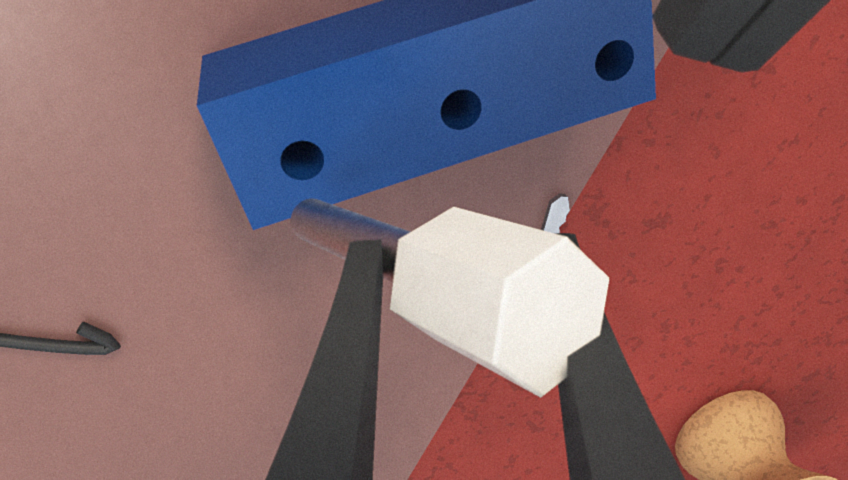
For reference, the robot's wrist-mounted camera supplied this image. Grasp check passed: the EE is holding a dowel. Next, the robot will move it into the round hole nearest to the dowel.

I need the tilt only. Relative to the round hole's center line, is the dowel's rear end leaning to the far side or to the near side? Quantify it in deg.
Near side, 14.6°
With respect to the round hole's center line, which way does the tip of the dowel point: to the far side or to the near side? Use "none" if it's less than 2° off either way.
Far side
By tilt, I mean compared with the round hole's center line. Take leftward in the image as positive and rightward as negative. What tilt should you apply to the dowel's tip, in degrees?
-22.2°
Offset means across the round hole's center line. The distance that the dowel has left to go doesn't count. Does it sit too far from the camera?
Yes.
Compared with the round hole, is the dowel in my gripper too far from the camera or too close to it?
It's too far from the camera.
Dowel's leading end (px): (310, 219)
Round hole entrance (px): (302, 160)
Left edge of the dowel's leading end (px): (291, 225)
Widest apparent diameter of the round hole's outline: 44 px
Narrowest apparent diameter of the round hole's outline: 39 px
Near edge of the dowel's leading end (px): (304, 199)
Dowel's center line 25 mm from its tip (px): (362, 240)
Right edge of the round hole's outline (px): (323, 157)
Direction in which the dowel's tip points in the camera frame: [-0.56, -0.20, 0.81]
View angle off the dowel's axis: 26.7°
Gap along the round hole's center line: 0.0160 m
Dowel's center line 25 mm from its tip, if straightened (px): (322, 280)
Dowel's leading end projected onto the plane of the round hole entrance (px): (304, 188)
